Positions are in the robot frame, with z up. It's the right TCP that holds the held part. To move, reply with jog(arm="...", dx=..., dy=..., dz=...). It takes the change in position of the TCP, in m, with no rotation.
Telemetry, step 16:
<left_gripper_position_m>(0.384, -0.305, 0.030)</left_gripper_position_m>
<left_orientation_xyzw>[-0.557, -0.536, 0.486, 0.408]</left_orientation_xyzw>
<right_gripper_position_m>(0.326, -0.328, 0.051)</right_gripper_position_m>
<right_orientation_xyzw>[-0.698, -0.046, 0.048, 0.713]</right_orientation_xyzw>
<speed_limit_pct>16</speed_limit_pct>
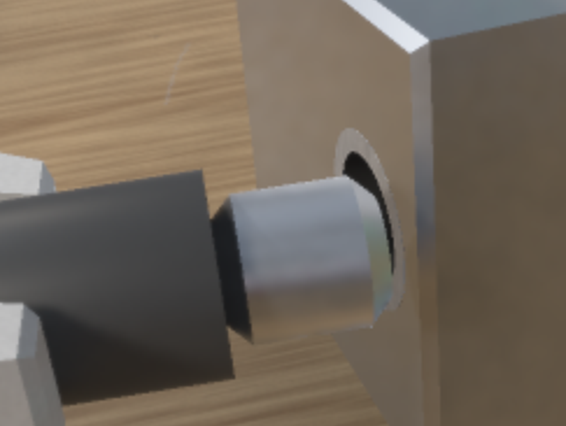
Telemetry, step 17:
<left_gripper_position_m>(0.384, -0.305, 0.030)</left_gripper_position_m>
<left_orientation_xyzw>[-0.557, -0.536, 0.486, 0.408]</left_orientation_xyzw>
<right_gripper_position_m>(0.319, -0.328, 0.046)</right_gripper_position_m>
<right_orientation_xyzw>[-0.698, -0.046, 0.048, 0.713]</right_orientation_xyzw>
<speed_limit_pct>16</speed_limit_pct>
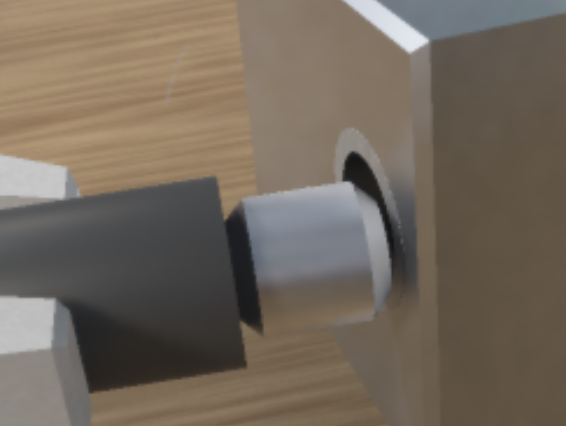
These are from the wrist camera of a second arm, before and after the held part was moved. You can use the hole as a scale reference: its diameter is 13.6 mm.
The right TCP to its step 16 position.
jog(arm="right", dx=0.007, dy=0.000, dz=0.005)
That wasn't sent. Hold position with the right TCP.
jog(arm="right", dx=0.000, dy=0.000, dz=0.000)
